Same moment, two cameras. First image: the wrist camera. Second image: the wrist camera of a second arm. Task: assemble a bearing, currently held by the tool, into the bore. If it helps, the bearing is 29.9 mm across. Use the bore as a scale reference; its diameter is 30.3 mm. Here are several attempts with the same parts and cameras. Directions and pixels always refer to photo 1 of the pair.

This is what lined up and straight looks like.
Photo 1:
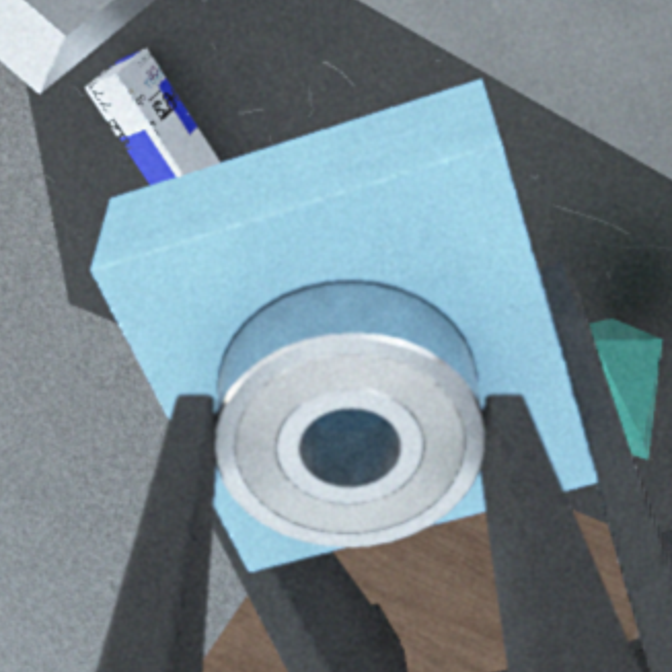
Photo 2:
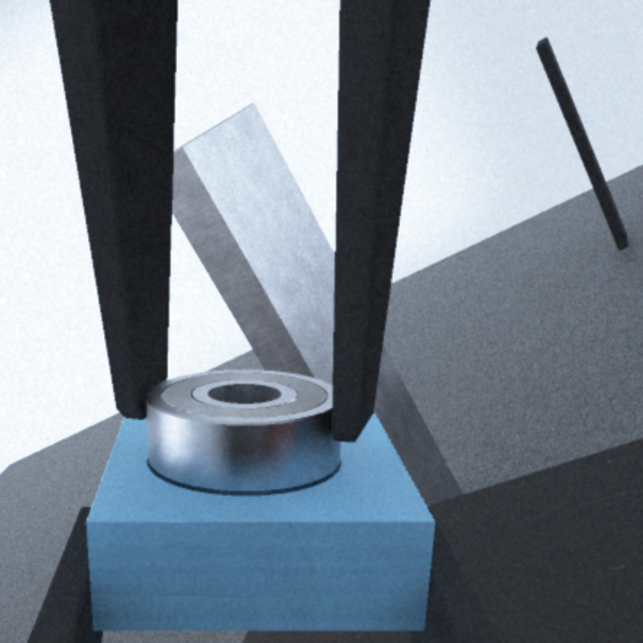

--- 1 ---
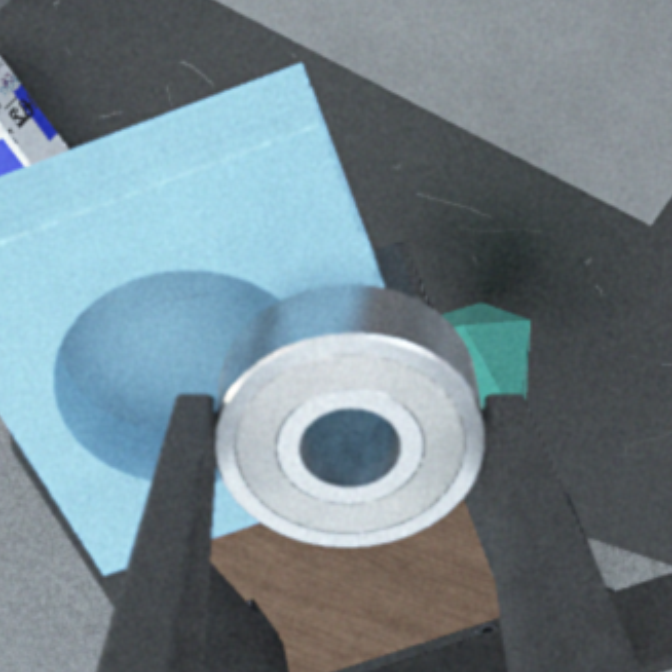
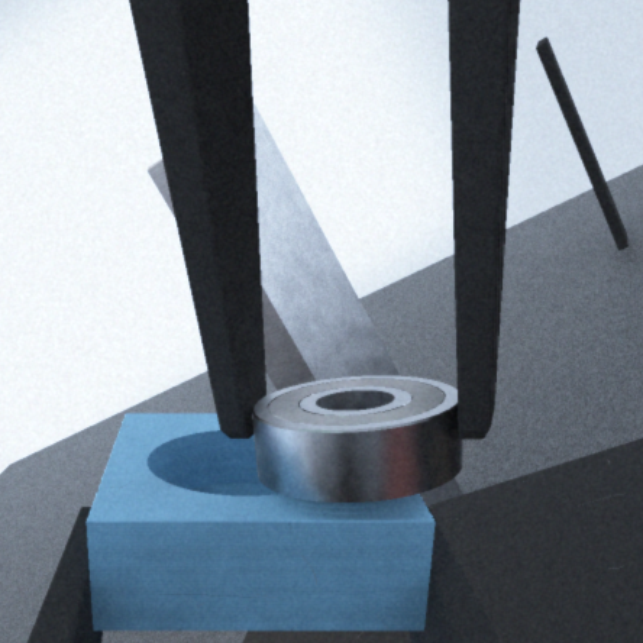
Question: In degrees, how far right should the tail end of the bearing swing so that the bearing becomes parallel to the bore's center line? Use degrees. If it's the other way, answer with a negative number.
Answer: 6
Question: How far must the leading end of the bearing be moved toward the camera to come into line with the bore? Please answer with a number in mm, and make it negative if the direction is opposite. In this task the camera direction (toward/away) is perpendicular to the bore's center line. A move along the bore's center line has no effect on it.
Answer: 3
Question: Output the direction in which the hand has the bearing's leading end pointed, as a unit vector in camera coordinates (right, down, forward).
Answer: [-0.01, -0.56, 0.83]
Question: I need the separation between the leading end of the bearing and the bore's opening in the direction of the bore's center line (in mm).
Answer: 2 mm

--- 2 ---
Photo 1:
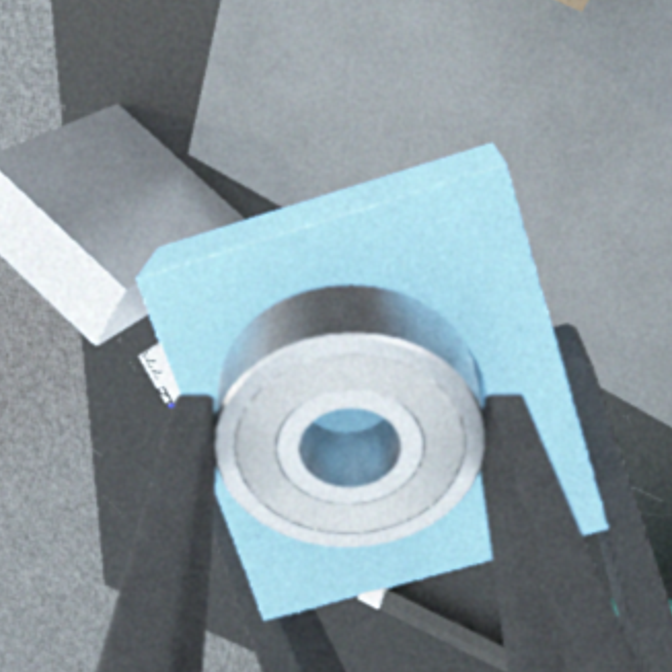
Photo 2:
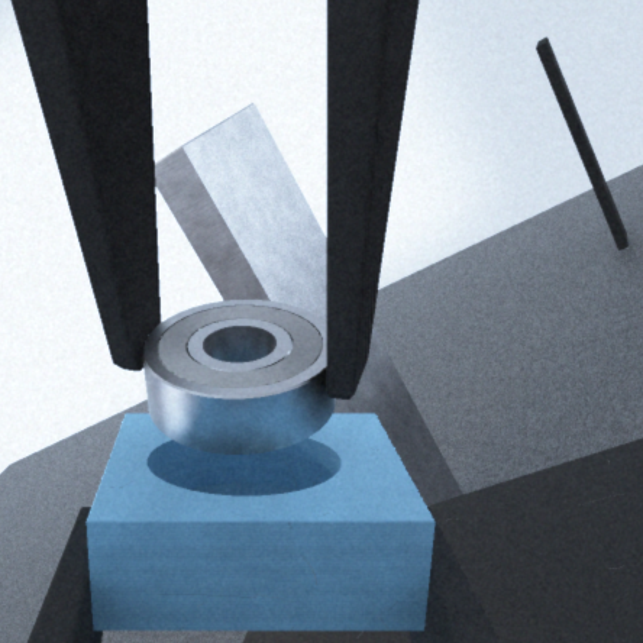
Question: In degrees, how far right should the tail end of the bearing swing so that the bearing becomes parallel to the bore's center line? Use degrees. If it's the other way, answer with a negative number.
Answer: -3
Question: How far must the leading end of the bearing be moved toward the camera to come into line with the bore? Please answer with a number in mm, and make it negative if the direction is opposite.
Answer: -6
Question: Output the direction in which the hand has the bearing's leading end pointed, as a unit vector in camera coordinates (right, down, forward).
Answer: [-0.01, -0.56, 0.83]
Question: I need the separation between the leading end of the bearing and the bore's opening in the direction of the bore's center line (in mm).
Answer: 8 mm

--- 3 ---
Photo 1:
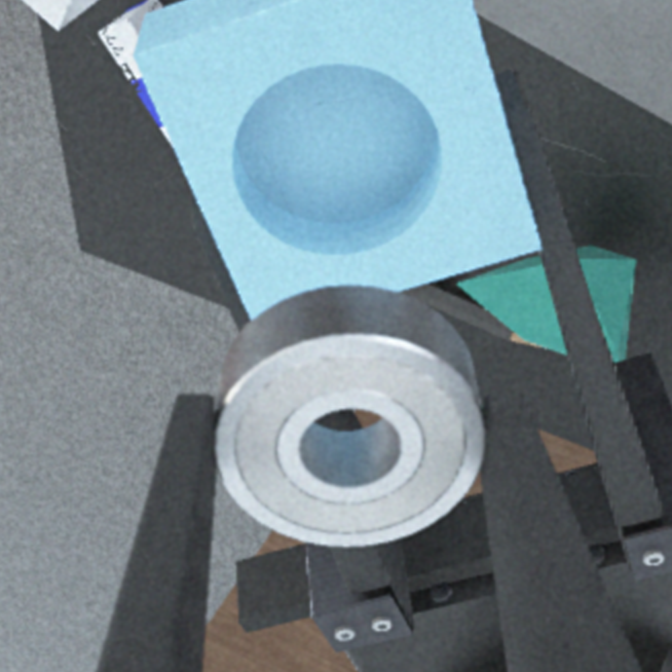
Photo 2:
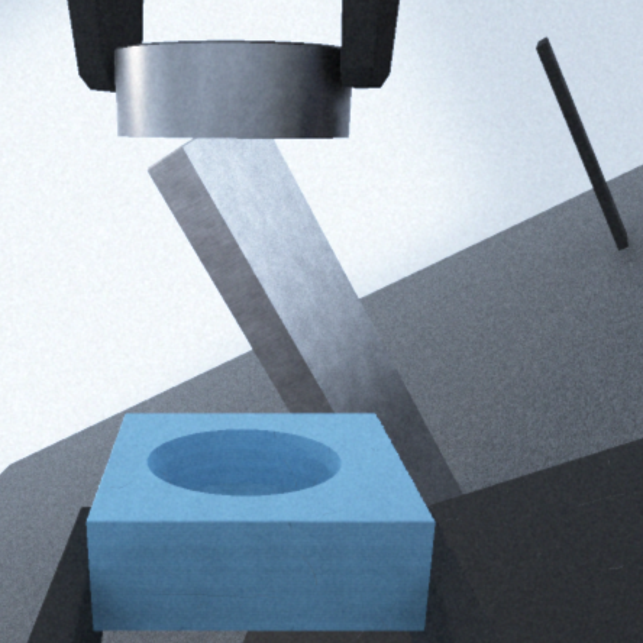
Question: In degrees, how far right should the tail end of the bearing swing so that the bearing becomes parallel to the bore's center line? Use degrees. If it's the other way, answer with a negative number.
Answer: -1
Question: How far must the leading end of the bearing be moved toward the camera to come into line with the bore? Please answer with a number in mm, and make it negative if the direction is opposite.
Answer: 6
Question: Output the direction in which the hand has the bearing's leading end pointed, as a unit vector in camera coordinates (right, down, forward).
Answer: [-0.02, -0.57, 0.82]
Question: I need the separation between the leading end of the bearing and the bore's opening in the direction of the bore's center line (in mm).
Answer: 47 mm
